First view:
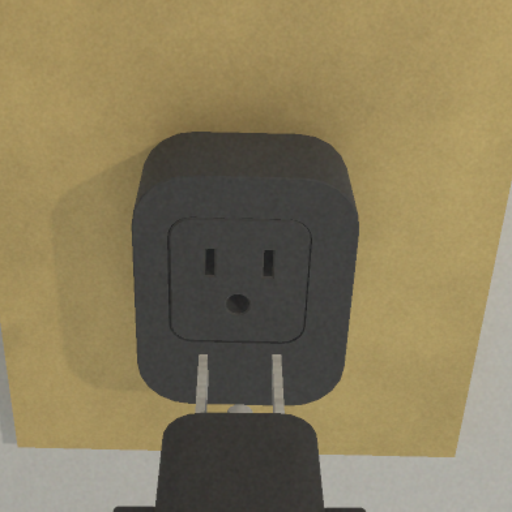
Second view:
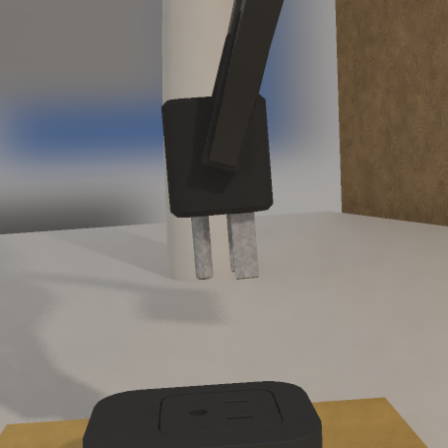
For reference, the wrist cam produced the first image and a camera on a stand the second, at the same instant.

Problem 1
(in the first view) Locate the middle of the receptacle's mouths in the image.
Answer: [238, 283]
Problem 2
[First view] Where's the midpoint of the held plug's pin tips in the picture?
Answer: [239, 388]
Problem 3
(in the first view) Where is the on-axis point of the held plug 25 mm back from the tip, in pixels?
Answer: [239, 504]
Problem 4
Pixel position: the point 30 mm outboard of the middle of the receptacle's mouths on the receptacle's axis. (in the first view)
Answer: [237, 375]
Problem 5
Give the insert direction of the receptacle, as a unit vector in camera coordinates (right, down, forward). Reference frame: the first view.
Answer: [0.01, -0.48, 0.88]
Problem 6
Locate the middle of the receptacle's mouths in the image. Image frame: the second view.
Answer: [219, 409]
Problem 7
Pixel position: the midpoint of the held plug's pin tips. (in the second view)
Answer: [226, 276]
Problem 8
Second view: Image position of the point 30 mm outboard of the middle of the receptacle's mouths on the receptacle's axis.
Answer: [214, 303]
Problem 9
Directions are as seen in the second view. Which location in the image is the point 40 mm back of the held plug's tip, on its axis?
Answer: [214, 130]
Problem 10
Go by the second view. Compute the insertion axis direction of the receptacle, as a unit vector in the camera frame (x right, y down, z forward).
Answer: [0.04, 1.00, 0.08]
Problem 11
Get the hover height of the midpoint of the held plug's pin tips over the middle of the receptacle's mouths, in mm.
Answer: 38 mm
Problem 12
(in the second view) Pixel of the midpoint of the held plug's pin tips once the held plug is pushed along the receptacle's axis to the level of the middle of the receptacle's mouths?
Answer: [232, 409]
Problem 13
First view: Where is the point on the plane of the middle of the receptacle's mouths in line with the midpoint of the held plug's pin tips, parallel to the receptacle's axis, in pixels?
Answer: [240, 269]
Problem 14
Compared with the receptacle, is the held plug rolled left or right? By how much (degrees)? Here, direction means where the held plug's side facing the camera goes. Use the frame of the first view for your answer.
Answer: Left, 1.4°
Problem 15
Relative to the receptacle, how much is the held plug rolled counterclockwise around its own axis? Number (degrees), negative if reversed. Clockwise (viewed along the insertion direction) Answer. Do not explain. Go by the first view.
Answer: 1.4
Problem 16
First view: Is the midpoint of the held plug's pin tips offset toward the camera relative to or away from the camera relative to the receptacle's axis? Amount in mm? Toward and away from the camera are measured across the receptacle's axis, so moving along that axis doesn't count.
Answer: Toward, 4 mm
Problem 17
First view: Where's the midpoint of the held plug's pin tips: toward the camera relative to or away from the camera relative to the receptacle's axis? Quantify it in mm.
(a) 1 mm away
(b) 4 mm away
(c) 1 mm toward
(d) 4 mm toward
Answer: d
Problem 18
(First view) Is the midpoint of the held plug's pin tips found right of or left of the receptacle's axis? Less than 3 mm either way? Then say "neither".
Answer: neither
